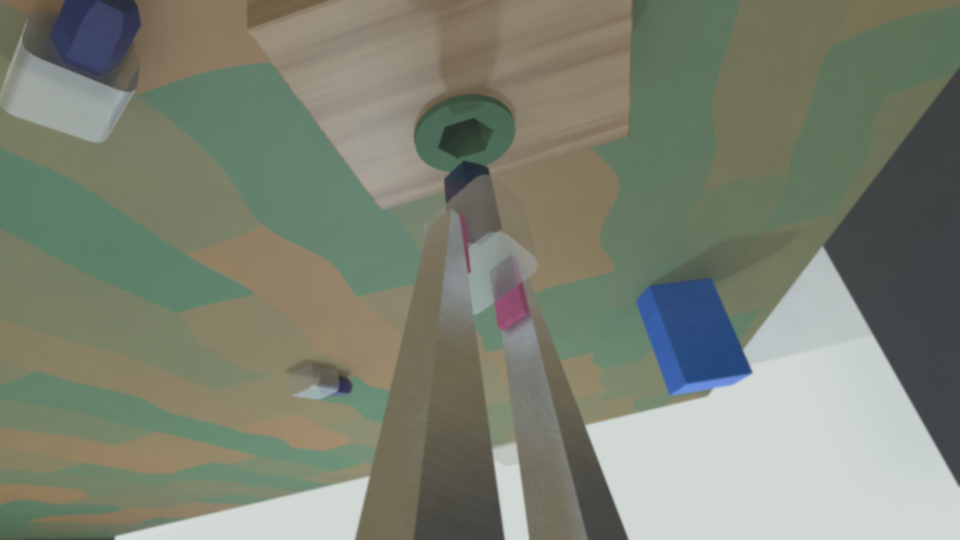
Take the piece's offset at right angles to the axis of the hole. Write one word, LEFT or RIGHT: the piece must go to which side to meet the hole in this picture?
RIGHT
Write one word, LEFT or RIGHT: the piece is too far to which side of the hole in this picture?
LEFT
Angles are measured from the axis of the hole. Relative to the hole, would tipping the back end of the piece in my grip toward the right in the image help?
Yes
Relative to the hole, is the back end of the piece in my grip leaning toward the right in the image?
No
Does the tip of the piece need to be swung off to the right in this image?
No.
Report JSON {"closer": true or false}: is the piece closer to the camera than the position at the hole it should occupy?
{"closer": false}
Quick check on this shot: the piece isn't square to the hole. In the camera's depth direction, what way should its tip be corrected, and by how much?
Toward the camera, 20.5°
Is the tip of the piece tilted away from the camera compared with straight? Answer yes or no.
yes
